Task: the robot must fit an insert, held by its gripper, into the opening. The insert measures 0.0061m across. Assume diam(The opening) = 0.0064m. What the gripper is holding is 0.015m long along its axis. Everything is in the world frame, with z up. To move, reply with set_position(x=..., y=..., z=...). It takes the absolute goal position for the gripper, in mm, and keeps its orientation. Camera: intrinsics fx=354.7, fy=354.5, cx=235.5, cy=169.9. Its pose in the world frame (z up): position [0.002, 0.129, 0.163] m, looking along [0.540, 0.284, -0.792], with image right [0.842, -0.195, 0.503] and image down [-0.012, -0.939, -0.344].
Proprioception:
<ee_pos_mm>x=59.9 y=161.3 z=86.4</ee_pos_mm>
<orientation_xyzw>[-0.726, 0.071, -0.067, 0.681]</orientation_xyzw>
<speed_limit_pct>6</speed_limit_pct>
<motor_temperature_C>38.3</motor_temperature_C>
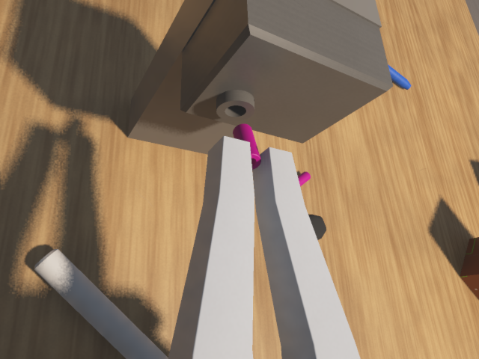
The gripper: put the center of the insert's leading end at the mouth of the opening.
set_position(x=55.9, y=165.9, z=90.6)
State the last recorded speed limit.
6%
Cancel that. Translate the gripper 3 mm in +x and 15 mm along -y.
set_position(x=62.9, y=146.3, z=86.4)
